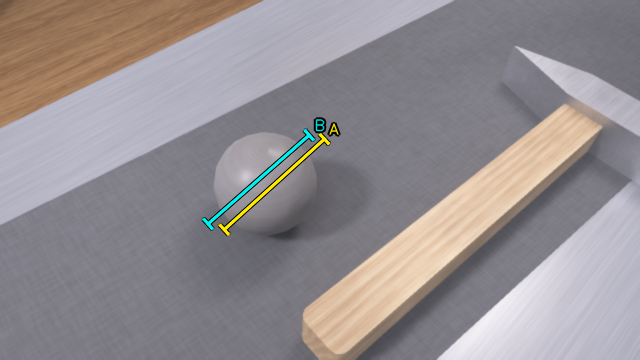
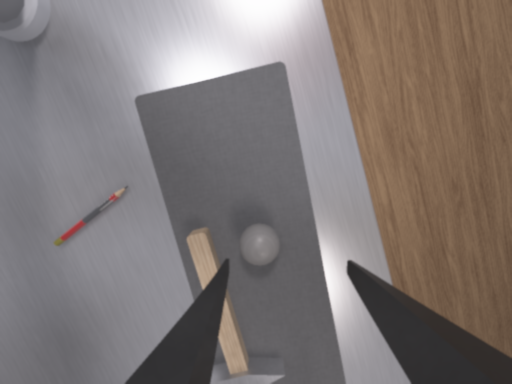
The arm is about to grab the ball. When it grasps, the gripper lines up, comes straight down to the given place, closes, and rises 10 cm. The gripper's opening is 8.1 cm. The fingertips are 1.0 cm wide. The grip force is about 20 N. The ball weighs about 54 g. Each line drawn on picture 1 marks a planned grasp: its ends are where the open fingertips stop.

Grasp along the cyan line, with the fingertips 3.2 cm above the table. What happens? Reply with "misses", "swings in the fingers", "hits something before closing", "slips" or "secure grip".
secure grip
